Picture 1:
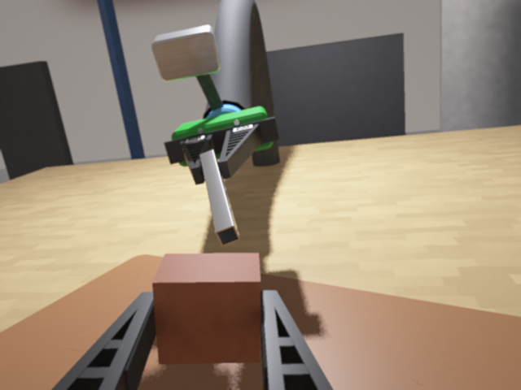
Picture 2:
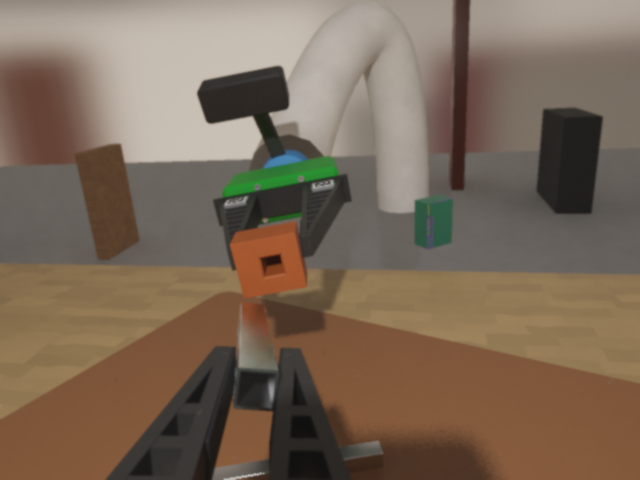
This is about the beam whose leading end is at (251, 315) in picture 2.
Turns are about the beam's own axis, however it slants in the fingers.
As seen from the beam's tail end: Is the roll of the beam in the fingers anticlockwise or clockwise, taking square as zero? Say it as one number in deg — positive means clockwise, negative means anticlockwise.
5
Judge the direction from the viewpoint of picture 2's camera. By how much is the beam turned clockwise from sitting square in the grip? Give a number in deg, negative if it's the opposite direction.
5
